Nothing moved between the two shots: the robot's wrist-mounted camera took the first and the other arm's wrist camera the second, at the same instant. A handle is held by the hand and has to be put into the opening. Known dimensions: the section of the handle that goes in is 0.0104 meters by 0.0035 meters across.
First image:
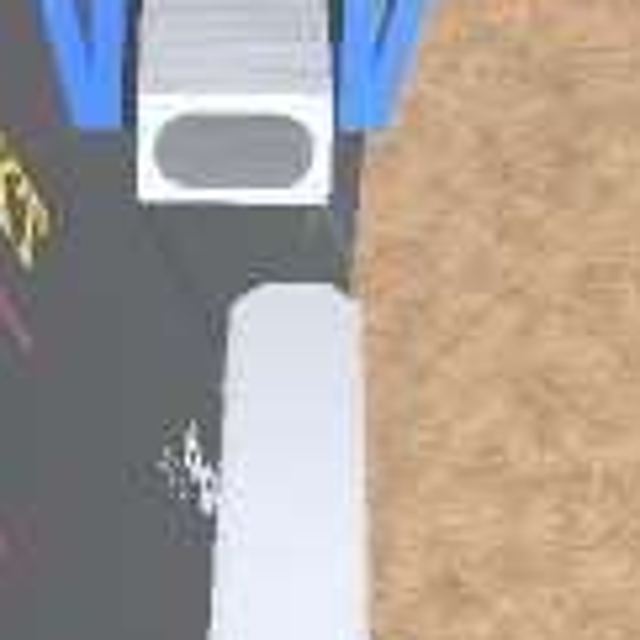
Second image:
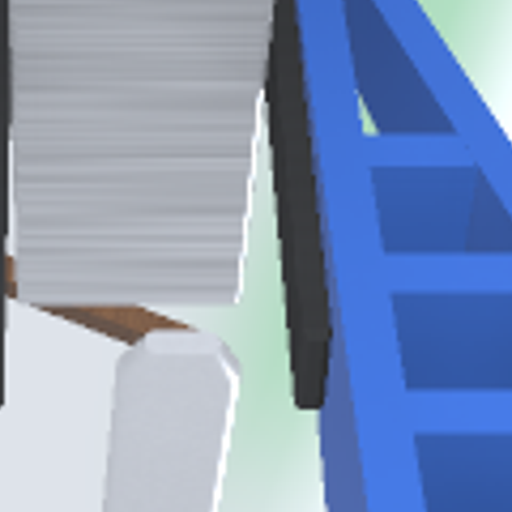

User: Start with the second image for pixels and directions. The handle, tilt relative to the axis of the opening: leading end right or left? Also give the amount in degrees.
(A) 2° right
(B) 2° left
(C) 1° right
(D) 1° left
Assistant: A
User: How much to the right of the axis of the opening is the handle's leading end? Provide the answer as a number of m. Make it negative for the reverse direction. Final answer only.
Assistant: 0.005
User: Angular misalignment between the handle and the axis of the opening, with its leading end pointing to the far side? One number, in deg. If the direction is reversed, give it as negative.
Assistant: 1
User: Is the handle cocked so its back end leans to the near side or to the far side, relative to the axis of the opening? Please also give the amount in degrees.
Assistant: Near side, 1°
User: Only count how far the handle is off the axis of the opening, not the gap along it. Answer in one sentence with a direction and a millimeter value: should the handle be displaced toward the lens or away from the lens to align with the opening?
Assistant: It should be displaced 4 mm toward the lens.
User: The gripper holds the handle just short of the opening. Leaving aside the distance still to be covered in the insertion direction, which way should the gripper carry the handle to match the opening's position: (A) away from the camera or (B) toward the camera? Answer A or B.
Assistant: B
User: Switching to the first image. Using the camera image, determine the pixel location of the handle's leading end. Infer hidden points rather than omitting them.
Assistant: (296, 295)
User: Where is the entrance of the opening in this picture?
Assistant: (234, 151)
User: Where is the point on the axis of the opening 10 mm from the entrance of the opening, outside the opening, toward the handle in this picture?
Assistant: (234, 200)
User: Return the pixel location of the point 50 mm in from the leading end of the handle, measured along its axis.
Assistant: (289, 606)
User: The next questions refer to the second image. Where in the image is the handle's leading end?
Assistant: (182, 342)
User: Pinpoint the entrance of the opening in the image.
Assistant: (127, 253)
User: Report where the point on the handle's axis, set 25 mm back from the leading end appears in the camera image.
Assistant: (162, 490)
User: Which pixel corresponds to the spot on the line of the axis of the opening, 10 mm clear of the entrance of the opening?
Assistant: (124, 323)
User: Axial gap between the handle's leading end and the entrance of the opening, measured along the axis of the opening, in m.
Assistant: 0.019 m
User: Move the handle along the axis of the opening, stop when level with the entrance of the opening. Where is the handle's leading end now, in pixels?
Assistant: (193, 210)
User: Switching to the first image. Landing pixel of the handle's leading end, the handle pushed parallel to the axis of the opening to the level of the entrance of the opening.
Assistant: (291, 195)
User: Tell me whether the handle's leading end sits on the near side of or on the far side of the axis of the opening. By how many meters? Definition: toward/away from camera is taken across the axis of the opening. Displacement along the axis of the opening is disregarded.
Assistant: Far side, 0.004 m
